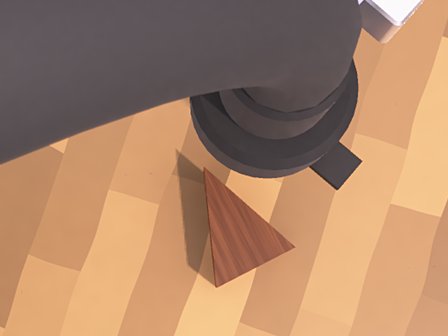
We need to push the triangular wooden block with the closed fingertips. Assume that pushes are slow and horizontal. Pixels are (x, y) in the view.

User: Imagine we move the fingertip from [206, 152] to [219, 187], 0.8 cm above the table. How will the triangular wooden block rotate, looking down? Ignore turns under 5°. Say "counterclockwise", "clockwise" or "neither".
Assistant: counterclockwise
